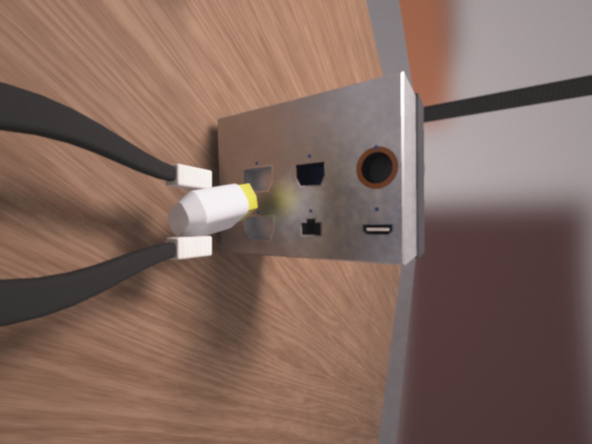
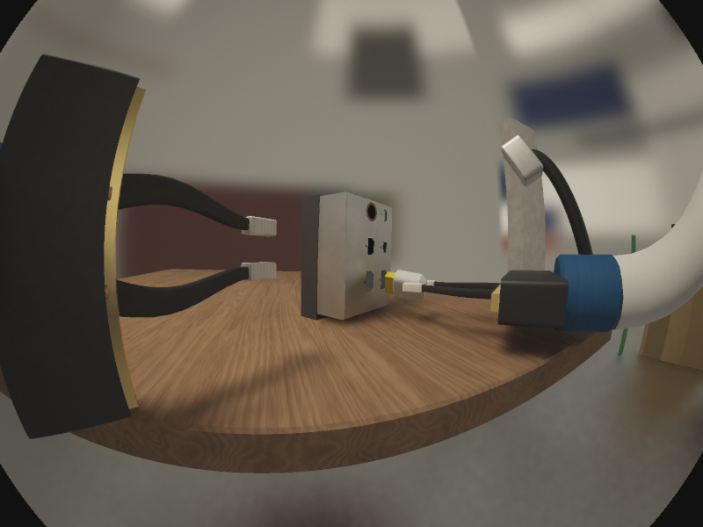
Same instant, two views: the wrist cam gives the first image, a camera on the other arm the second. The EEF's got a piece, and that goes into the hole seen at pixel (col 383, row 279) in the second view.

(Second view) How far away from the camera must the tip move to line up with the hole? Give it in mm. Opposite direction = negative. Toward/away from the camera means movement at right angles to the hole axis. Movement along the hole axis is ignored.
15.0
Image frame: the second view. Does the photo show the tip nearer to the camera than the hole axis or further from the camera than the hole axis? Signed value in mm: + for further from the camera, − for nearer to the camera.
-15.0
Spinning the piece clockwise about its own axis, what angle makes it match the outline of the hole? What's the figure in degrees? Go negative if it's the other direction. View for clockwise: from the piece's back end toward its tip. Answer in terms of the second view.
28
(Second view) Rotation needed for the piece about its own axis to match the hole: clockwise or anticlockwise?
Clockwise
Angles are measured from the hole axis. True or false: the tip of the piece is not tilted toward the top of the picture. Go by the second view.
False
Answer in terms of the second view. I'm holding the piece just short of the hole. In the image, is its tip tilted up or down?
Up
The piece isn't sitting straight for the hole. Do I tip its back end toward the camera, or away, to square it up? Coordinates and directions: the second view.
Toward
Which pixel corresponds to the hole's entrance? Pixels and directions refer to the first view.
(258, 228)
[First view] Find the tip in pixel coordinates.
(245, 203)
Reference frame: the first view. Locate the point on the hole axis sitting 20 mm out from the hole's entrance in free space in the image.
(236, 230)
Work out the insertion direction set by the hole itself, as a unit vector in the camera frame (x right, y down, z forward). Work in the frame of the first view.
[0.51, -0.04, 0.86]
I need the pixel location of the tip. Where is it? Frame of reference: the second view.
(386, 281)
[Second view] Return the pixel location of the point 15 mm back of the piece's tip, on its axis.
(400, 283)
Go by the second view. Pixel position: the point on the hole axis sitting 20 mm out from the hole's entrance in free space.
(399, 280)
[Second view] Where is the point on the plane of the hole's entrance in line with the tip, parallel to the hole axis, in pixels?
(377, 280)
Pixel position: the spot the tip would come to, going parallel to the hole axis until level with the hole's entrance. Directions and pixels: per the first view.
(258, 203)
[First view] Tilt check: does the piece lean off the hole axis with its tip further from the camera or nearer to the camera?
Nearer
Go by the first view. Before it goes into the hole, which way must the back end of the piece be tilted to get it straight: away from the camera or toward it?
The back end must be tilted 8° toward the camera.
